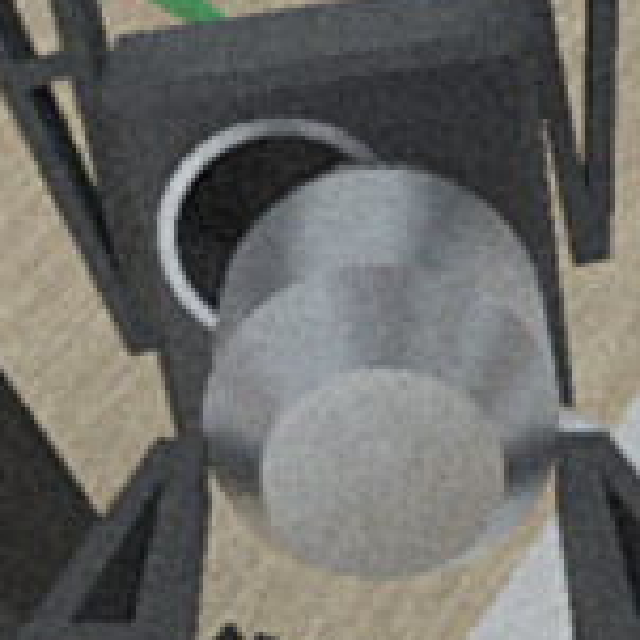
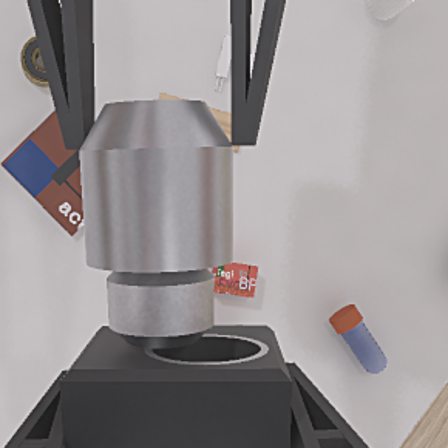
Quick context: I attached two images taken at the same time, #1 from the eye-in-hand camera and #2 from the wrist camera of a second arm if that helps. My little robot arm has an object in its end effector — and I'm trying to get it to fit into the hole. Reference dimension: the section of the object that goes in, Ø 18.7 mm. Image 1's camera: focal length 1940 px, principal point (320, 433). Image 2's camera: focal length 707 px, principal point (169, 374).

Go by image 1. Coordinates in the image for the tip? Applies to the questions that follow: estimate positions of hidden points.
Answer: (379, 251)
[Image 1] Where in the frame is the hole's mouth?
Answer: (284, 238)
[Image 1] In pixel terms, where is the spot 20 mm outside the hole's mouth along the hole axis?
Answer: (275, 342)
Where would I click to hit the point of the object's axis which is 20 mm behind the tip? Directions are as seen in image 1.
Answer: (380, 352)
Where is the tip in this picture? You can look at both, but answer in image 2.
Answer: (162, 339)
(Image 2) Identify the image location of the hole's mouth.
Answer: (206, 348)
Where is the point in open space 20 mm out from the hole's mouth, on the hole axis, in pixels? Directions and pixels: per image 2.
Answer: (205, 233)
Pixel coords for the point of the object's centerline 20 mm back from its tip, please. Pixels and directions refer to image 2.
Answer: (158, 225)
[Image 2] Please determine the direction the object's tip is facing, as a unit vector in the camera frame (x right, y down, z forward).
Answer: [0.03, 0.95, 0.30]
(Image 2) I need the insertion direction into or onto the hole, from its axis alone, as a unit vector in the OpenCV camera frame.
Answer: [0.02, 0.96, 0.28]
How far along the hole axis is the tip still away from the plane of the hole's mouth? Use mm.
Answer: 1 mm
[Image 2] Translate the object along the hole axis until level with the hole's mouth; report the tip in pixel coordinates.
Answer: (162, 346)
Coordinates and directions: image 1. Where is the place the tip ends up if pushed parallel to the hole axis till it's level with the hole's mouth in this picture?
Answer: (379, 245)
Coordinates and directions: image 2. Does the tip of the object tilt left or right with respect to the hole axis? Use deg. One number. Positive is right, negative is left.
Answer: 0
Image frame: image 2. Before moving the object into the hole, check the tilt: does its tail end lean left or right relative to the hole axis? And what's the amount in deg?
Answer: 0°
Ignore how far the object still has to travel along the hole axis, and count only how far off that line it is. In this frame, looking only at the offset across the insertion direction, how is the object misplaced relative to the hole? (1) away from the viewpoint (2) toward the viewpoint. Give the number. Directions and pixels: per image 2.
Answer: 1
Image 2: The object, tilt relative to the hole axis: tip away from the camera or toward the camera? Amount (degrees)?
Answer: 1° away
